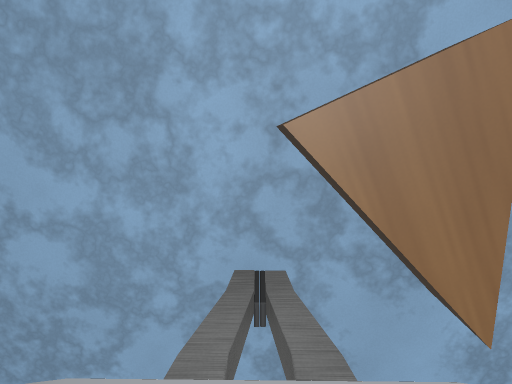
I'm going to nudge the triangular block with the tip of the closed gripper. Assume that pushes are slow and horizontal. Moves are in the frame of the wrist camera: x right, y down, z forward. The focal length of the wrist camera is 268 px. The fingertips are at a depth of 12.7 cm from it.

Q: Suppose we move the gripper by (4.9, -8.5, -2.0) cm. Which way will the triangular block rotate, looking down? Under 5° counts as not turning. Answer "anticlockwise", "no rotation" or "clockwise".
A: clockwise

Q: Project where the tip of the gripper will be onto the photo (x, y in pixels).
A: (382, 84)

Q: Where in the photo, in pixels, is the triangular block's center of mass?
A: (407, 169)

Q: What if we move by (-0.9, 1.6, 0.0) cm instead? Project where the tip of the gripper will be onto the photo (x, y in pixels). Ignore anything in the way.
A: (241, 314)
